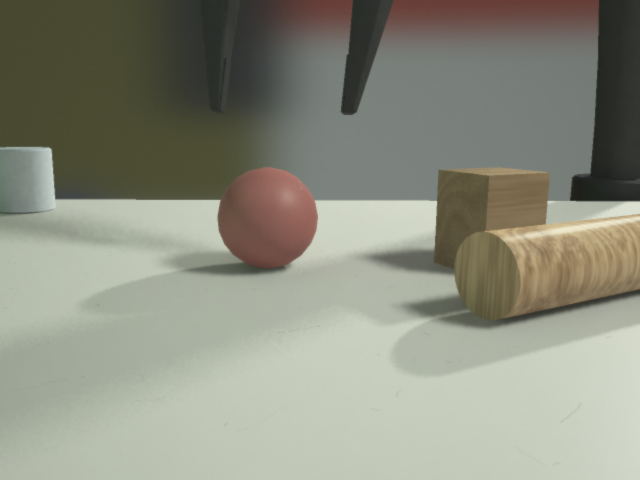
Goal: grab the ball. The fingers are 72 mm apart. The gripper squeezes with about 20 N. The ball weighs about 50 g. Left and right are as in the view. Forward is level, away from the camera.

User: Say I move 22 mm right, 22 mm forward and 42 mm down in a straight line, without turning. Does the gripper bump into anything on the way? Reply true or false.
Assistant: false
